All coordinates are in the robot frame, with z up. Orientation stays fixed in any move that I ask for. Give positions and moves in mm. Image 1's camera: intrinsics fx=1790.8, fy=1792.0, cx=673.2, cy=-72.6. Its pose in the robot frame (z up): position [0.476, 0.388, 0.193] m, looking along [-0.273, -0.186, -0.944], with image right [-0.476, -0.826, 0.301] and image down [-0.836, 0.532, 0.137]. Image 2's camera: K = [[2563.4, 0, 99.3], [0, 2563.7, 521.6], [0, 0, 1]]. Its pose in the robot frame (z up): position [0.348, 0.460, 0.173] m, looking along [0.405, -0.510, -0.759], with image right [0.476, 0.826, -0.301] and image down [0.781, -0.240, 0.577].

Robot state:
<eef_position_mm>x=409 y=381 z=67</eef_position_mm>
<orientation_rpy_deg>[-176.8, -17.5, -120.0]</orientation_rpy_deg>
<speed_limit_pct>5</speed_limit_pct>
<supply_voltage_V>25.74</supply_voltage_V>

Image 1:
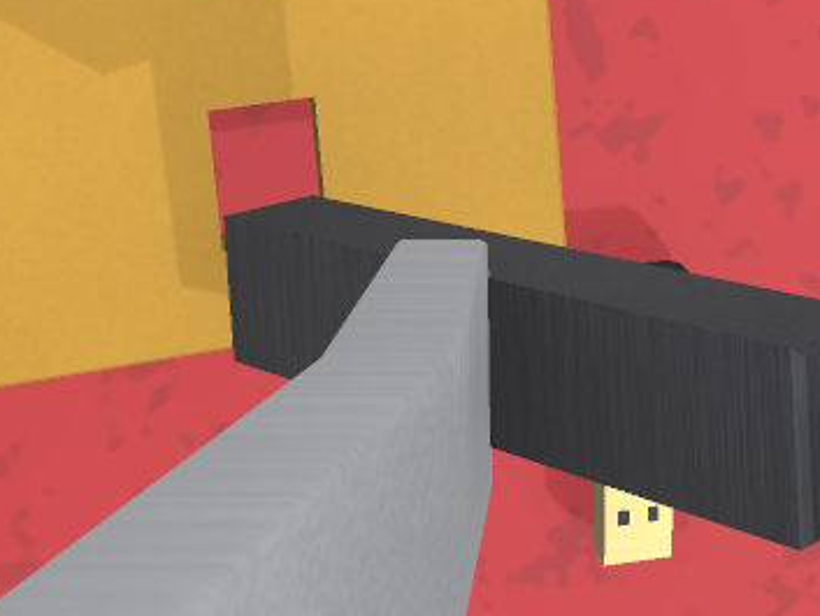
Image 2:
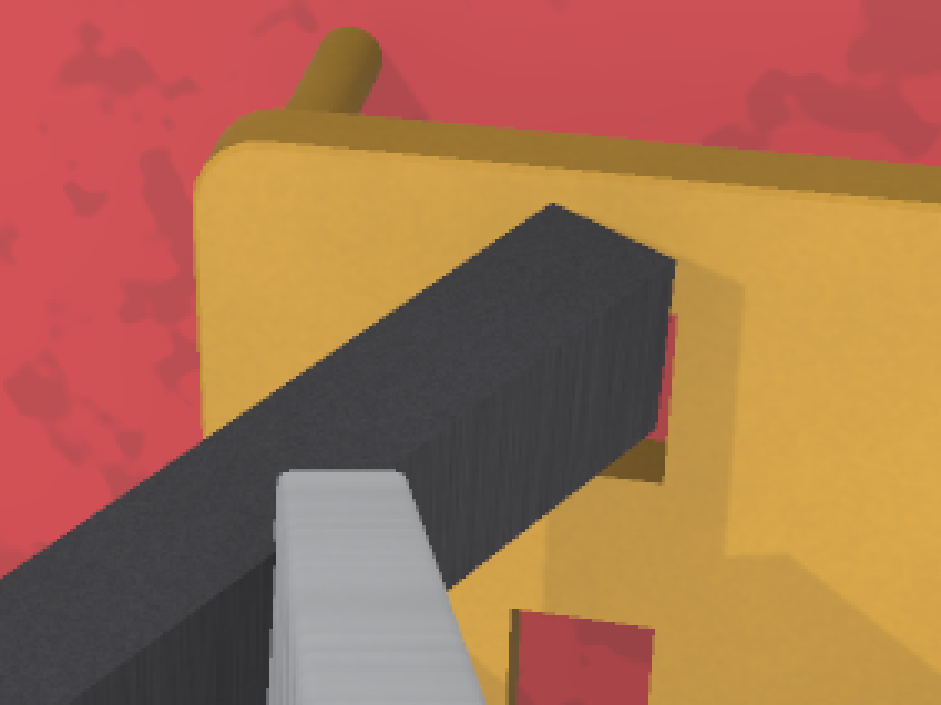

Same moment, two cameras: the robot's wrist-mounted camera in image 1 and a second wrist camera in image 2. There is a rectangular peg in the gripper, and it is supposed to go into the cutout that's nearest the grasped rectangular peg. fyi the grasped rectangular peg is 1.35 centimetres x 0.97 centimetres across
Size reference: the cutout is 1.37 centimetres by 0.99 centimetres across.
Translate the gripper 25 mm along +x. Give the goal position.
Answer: x=434 y=381 z=67
